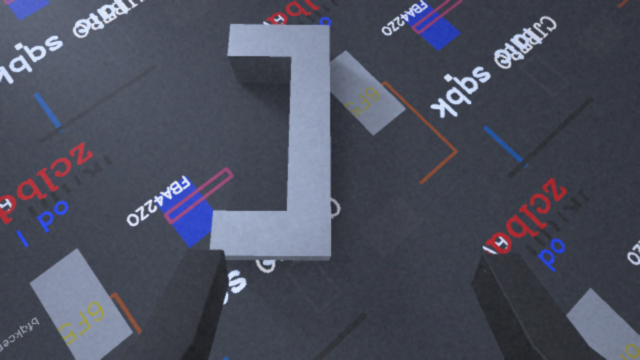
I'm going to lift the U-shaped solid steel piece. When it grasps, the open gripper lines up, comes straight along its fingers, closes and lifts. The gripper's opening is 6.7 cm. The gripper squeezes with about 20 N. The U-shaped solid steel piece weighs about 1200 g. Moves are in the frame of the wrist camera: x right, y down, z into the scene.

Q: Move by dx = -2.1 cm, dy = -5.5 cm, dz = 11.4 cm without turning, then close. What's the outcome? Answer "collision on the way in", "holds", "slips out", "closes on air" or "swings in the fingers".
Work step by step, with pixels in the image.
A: Open fingertips: [242, 126] and [356, 128]
Their height above the table: 2.5 cm
Way in: clear.
The fingers overlap it by 1.6 cm from their tips.
Width at the pads: 2.3 cm
Once gripped, the pads press on it head-on.
Weight: about 1200 g
Center of mass: [292, 138]
The pads can hold that.
Answer: holds

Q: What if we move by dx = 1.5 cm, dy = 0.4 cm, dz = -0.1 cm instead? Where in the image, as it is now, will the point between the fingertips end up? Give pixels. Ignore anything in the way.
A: [409, 284]

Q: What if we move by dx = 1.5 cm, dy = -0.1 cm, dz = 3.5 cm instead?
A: [385, 241]

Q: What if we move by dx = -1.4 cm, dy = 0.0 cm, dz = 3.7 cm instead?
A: [306, 243]

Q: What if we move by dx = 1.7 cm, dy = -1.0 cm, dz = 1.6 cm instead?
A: [403, 225]
